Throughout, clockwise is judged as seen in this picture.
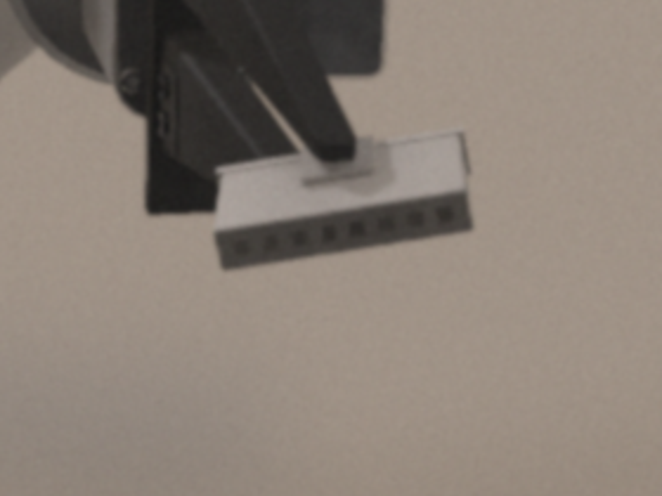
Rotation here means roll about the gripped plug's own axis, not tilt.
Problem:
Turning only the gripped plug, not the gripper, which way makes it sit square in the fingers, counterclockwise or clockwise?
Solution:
Clockwise
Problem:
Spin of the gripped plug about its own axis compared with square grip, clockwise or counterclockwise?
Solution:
Counterclockwise
